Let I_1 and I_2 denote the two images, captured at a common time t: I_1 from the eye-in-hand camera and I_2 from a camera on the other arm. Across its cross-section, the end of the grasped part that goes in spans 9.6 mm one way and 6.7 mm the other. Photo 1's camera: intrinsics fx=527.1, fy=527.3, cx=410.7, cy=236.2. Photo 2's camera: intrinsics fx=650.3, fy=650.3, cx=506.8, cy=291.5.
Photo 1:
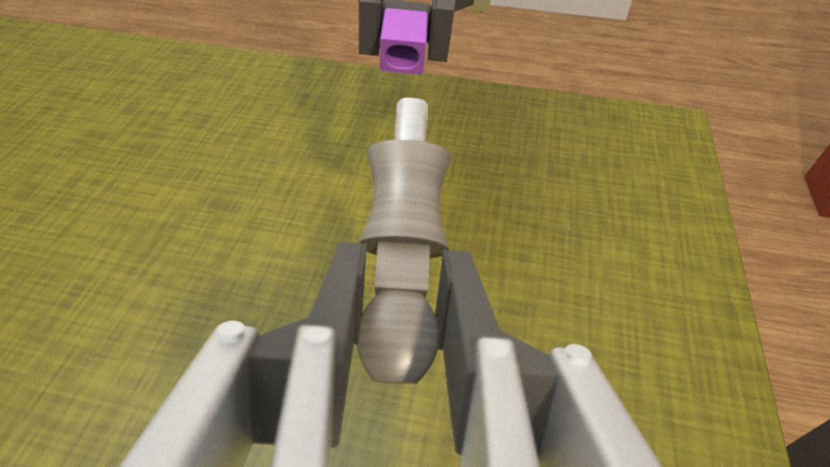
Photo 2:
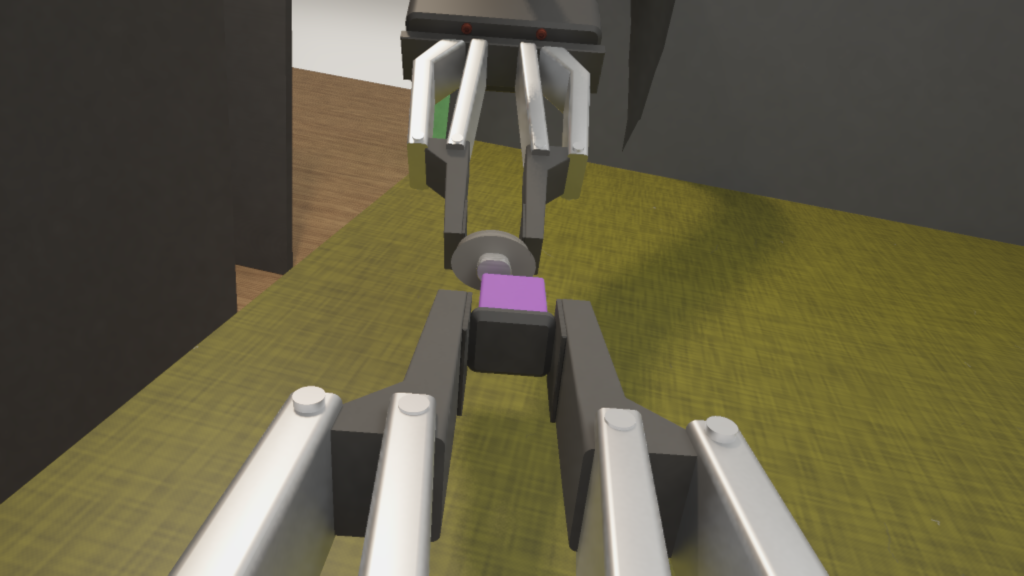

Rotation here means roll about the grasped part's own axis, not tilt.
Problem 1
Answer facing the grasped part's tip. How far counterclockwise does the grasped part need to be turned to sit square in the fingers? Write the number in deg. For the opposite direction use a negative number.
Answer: 1
